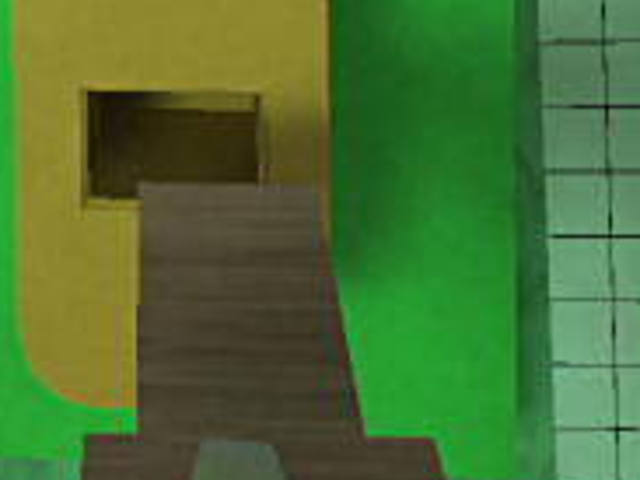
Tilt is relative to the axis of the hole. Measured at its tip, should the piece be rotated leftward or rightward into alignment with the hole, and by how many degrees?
Rightward, 2°
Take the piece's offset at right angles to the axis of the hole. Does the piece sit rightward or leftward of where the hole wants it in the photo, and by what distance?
Rightward, 7 mm
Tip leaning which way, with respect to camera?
Toward the camera.
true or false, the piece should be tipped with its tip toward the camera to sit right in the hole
false
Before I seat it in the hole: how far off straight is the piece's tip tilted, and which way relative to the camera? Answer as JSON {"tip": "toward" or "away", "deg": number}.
{"tip": "toward", "deg": 5}
